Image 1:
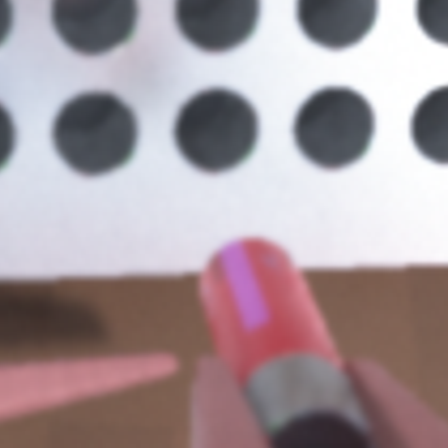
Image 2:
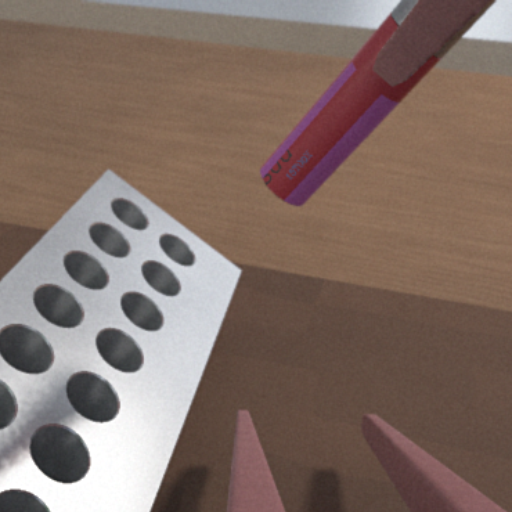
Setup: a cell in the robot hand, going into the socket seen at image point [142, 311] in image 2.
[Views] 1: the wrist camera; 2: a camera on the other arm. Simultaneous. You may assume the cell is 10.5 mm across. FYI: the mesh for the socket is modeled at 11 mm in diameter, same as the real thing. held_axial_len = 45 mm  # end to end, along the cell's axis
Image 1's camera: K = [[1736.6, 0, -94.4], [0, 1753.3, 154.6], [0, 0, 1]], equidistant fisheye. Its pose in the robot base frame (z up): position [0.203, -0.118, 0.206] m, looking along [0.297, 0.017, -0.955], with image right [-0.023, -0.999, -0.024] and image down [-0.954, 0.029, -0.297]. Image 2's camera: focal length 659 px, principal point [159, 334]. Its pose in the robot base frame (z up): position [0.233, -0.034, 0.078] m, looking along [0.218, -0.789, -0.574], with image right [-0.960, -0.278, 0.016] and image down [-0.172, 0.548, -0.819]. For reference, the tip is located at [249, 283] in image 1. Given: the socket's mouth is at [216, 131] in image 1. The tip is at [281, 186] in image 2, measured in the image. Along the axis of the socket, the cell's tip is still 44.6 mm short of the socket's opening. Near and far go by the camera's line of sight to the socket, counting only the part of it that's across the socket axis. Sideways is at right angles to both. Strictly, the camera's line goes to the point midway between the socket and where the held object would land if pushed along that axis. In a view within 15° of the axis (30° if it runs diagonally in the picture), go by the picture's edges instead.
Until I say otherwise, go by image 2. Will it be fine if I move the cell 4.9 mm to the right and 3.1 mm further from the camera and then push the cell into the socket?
No. That move goes the wrong way. Tilt the cell's back end 3 degrees further from the camera, pivoting on its tip. Move the cell 4.9 mm to the left and 3.1 mm further from the camera. Then push it straight in.
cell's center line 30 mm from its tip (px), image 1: [291, 398]
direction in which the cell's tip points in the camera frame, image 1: [0.06, -0.27, 0.96]
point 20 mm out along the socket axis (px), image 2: [191, 252]
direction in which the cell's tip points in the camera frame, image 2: [-0.52, 0.57, 0.64]
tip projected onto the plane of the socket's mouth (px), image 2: [153, 331]
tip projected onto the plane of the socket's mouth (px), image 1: [187, 166]
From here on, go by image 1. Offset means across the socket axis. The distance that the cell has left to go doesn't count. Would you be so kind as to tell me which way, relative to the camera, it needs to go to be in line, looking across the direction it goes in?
Toward the camera
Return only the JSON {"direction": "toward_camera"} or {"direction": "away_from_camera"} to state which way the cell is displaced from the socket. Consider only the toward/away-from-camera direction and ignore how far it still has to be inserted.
{"direction": "away_from_camera"}
